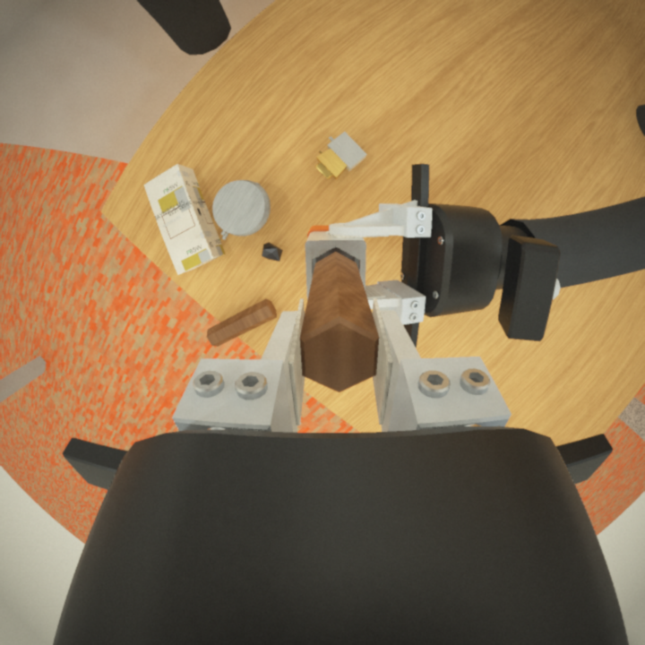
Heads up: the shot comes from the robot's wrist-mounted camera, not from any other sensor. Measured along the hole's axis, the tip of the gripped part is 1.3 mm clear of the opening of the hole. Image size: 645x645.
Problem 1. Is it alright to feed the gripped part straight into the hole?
Yes. It's lined up and straight, so slide it straight in.
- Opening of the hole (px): x=335, y=273
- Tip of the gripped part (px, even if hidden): x=335, y=273
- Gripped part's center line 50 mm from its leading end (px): x=337, y=308
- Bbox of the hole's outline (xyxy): [312, 248, 359, 296]
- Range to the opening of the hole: 16.7 cm
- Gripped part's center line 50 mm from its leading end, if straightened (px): x=337, y=308
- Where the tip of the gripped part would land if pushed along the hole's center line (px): x=335, y=273
